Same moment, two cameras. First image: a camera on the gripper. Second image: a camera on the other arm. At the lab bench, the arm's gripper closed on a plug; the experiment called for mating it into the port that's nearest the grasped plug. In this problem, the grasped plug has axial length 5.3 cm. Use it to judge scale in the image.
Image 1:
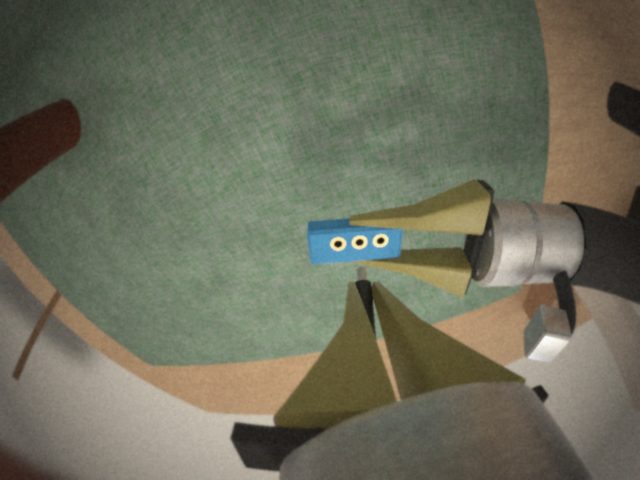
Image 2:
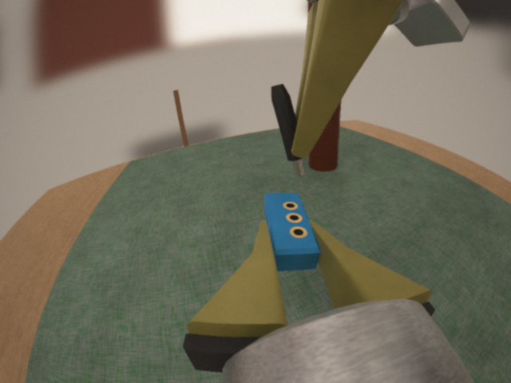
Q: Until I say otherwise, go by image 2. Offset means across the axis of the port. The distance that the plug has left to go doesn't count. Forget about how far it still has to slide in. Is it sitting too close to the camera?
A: No
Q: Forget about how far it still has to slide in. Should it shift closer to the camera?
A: Yes
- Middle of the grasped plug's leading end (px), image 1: (361, 268)
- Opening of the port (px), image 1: (359, 242)
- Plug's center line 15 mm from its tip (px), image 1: (362, 290)
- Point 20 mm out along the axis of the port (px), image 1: (363, 260)
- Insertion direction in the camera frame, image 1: [0.00, -0.54, 0.84]
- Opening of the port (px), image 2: (294, 217)
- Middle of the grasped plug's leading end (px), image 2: (300, 174)
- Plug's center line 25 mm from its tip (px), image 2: (290, 134)
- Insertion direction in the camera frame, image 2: [-0.01, 0.88, 0.48]
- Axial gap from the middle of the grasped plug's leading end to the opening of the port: 28.9 mm
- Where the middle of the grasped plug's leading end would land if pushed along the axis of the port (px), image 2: (294, 215)
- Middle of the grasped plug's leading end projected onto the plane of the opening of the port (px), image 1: (355, 241)
